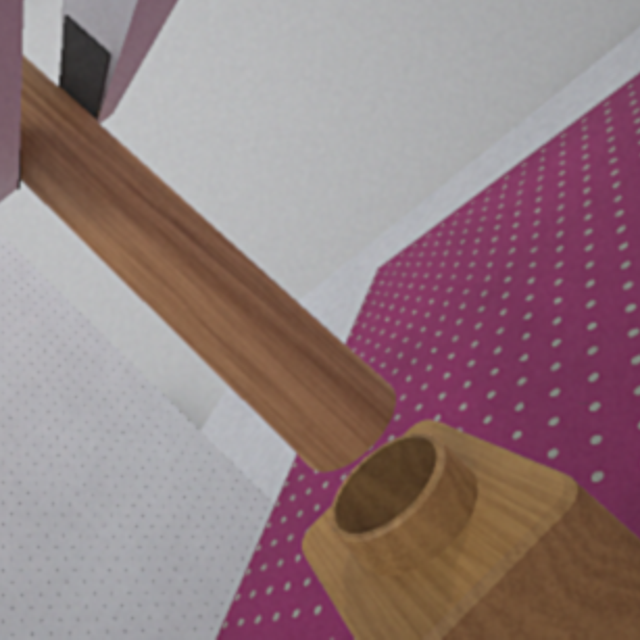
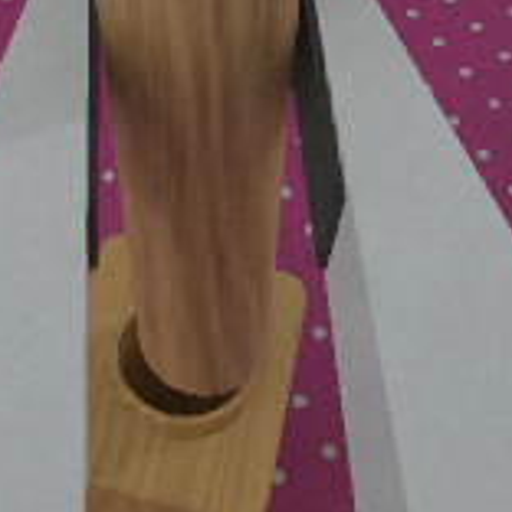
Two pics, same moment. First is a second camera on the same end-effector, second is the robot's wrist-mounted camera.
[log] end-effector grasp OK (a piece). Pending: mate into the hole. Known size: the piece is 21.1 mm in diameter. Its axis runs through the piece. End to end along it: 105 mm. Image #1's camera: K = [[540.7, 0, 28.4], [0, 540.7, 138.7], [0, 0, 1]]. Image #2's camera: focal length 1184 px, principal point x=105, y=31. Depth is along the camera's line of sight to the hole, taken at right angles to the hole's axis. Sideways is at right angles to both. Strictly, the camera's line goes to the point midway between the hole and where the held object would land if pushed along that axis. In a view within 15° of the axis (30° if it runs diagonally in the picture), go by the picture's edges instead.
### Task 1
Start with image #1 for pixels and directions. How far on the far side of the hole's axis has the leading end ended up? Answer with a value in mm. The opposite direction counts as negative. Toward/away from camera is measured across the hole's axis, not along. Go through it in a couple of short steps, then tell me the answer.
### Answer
Image #1: leading end at x=348, y=424, hole at x=382, y=483
Image #2: leading end at x=203, y=332, hole at x=183, y=353
Let g be the gap along the axis, d the offset away from image #1's camera, and s the offset to the right in image #1
s ≈ 3.0 mm
In image #1 it looks 9.0 mm out along the axis: 0.93 g + 0.37 d = 9.0
In image #2 it looks 3.7 mm out along the axis: 0.45 g + 0.87 d - 0.19 s = 3.7
Solving: g = 9.7 mm, d = -0.1 mm
Final answer: -0.1

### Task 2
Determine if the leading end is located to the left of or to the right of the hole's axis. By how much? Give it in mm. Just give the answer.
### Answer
3.0 mm right

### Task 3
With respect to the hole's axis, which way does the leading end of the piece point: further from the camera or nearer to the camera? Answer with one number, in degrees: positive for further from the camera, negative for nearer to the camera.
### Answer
6
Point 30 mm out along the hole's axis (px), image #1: x=250, y=346
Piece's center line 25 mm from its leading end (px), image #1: x=240, y=322
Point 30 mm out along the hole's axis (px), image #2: x=193, y=261
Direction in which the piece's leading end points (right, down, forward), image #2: [0.07, 0.61, 0.79]
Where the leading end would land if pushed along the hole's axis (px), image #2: x=200, y=360
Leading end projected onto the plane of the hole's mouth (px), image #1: x=395, y=472

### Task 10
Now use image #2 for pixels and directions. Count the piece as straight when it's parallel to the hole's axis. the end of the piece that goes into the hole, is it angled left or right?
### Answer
right

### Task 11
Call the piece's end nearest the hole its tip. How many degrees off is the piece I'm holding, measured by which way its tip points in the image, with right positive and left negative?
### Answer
3°

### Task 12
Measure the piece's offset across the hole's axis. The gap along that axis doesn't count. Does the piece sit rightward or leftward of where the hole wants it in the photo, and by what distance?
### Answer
Rightward, 2.9 mm
